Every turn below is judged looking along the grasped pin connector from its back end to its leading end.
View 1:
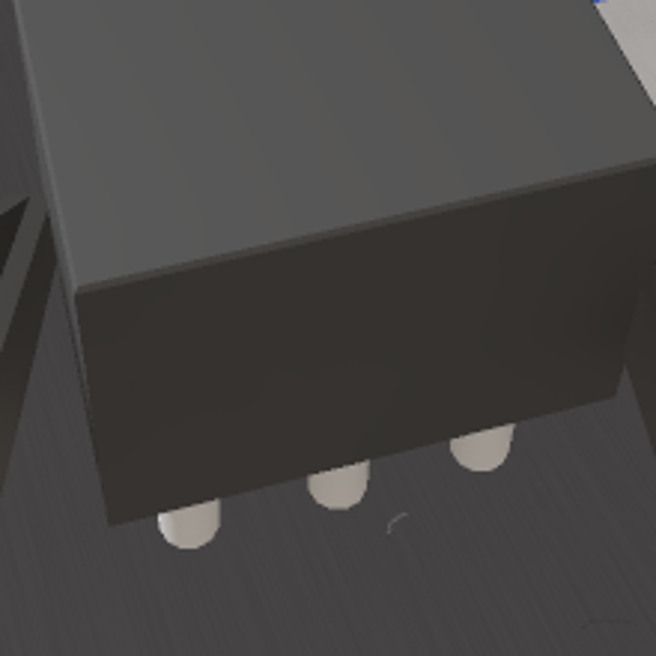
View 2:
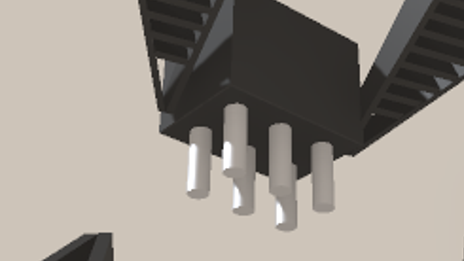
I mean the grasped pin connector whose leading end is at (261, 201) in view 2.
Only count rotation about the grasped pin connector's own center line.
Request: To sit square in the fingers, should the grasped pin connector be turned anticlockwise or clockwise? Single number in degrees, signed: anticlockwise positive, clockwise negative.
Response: -16
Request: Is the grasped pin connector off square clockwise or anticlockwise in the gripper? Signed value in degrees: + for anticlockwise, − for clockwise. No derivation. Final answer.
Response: 16
